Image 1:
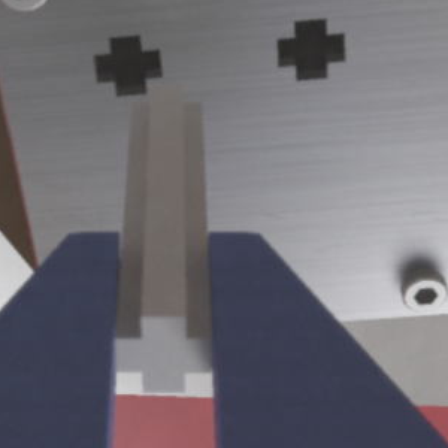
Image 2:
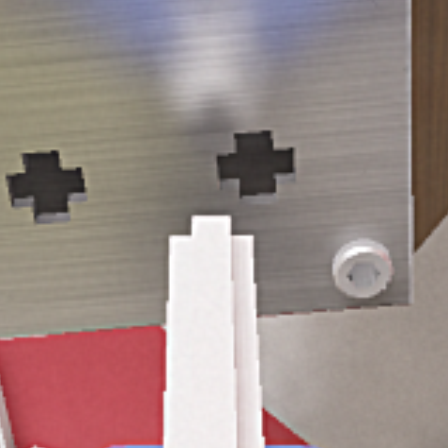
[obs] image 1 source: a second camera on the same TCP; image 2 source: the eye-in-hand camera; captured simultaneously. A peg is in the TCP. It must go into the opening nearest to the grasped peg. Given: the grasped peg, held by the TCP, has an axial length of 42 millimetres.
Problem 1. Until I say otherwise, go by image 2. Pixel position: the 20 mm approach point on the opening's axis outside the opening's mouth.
(261, 264)

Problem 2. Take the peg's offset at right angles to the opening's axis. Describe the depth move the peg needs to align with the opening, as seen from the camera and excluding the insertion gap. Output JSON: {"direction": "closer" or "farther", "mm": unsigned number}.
{"direction": "closer", "mm": 2}

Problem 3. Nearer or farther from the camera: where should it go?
nearer

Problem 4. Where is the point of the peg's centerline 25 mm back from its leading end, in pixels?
(213, 420)

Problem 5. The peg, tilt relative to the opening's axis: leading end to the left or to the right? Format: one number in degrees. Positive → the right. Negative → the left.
0

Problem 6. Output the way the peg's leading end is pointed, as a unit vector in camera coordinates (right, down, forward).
[-0.01, -0.67, 0.74]

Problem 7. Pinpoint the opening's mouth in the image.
(256, 168)

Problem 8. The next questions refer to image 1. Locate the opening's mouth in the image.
(128, 66)

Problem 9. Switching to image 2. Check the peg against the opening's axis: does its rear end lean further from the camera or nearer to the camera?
Further

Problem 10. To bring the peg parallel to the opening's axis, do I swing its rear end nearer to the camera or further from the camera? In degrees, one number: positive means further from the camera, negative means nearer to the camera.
-4

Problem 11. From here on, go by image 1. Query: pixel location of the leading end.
(166, 116)

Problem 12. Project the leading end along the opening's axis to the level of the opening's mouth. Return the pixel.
(166, 53)

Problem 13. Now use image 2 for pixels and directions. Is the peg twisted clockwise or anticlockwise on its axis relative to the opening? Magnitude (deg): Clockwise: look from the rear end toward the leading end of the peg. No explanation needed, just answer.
Clockwise, 6 degrees

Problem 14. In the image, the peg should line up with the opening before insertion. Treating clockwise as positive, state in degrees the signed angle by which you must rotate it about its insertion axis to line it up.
-6°

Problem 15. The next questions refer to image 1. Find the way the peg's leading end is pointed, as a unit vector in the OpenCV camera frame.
[0.01, -0.56, 0.83]

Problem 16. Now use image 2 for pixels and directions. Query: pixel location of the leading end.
(211, 251)

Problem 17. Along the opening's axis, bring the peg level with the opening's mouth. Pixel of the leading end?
(211, 184)

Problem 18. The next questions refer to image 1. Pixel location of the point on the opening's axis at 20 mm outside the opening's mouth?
(123, 158)

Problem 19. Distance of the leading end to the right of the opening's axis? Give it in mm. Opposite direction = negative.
5

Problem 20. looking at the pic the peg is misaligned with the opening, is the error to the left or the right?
to the right

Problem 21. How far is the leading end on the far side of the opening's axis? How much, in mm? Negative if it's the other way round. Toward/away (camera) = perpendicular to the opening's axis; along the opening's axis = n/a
-2

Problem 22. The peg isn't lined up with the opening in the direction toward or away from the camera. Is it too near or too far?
Too near
